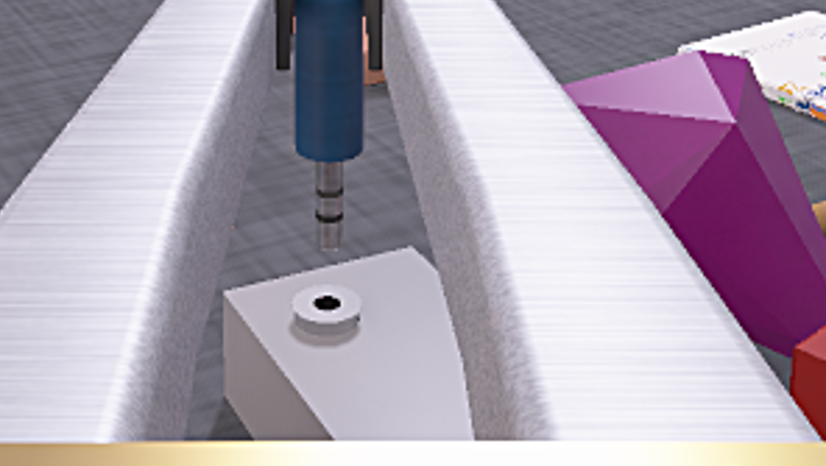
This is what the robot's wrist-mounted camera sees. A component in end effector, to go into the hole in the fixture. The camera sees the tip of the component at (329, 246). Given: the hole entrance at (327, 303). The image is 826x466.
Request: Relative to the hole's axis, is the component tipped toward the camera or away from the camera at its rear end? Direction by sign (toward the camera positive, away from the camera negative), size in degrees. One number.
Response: 0
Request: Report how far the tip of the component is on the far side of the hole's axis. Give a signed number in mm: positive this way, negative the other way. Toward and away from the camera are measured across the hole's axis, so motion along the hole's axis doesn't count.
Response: -11.4
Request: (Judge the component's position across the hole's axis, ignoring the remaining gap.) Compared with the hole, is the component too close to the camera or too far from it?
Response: Too close
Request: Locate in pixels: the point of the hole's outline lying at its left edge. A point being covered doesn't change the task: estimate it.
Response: (313, 303)
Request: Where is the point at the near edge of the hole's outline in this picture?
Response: (327, 311)
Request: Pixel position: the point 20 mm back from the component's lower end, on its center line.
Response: (329, 104)
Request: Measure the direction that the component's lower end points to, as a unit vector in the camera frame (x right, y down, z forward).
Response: [0.00, 0.97, 0.23]
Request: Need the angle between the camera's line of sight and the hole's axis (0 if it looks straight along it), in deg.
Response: 59
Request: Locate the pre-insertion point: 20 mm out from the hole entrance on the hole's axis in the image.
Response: (326, 173)
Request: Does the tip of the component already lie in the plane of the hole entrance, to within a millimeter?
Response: No
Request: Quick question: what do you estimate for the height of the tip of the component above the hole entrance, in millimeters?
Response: 15.1
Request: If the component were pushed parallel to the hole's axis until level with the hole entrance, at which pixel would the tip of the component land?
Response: (329, 349)
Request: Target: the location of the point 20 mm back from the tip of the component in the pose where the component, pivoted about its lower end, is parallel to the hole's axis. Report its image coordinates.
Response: (329, 104)
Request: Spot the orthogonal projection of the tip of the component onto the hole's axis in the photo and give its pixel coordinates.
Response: (326, 205)
